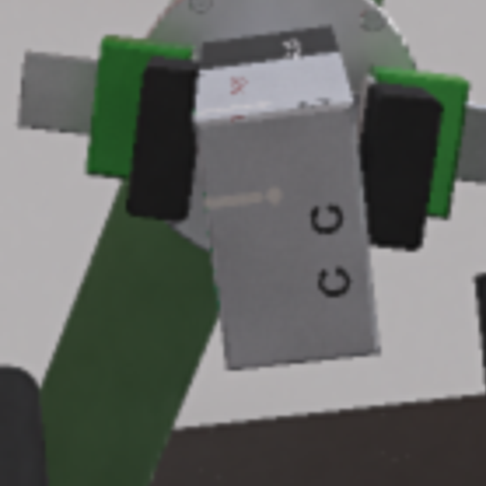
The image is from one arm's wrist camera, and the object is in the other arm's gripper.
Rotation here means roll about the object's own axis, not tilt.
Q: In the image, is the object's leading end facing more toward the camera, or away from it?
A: toward
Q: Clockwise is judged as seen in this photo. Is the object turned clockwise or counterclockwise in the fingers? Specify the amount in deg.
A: counterclockwise, 15 degrees
